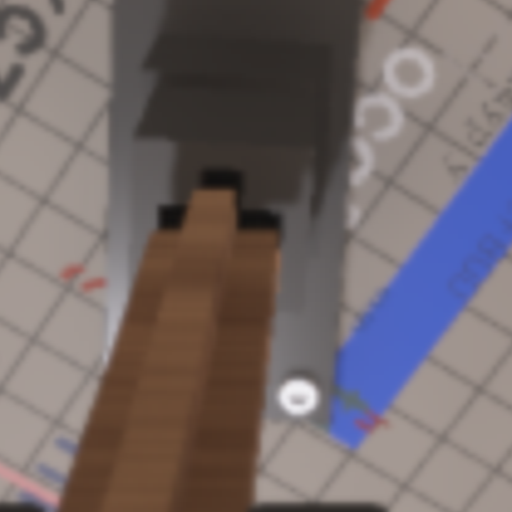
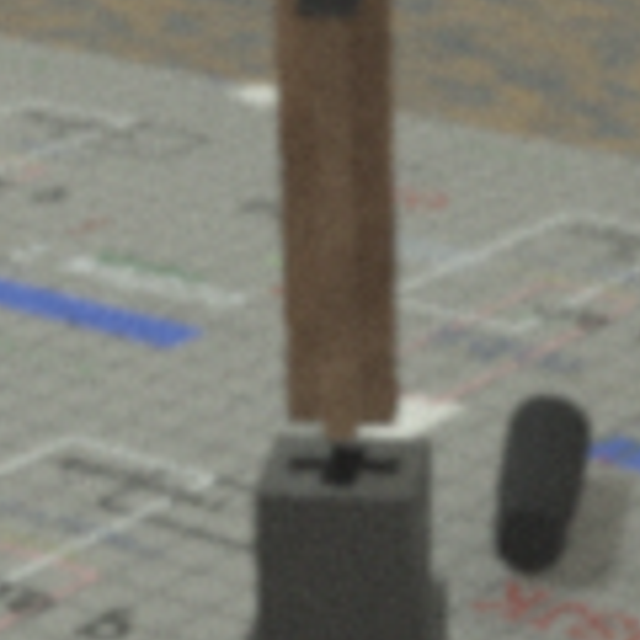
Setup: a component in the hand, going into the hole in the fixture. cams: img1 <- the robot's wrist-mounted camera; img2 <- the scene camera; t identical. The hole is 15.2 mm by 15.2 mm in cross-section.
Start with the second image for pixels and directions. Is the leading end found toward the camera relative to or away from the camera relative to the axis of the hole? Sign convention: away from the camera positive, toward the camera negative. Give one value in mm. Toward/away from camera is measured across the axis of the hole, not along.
-0.1
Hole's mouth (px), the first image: (219, 227)
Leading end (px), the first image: (216, 247)
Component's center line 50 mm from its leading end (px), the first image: (164, 482)
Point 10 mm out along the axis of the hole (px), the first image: (213, 260)
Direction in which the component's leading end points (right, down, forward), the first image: [0.01, -0.27, 0.96]
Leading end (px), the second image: (343, 420)
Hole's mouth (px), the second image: (343, 465)
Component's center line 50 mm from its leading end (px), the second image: (334, 56)
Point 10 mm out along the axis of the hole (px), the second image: (342, 396)
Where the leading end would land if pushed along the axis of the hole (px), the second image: (344, 465)
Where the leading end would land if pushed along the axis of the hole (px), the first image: (220, 226)
